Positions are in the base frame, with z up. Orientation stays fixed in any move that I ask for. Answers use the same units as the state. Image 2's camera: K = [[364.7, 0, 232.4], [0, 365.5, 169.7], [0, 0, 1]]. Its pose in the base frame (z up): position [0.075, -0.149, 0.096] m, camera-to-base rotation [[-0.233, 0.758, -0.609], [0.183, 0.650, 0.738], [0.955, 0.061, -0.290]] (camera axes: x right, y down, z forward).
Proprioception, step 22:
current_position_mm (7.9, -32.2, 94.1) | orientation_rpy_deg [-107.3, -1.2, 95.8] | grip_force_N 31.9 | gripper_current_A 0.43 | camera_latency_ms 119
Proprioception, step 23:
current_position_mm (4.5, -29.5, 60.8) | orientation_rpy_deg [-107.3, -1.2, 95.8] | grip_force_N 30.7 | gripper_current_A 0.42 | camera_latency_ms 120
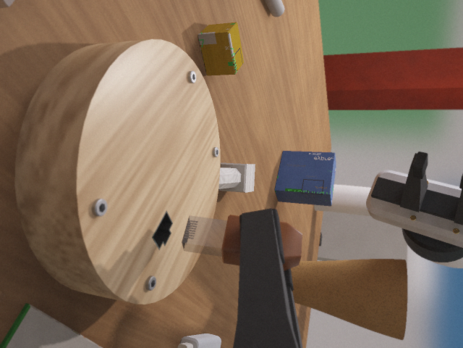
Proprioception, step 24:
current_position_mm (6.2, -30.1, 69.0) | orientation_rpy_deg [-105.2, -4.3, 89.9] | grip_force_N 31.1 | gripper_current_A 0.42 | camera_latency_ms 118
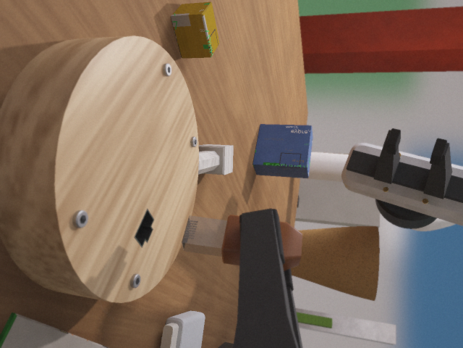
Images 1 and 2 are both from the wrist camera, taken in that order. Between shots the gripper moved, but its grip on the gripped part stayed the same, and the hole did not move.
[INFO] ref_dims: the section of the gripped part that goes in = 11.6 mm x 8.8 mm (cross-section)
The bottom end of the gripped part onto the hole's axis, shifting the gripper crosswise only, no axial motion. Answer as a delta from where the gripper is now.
(0.0, 0.0, 0.0)
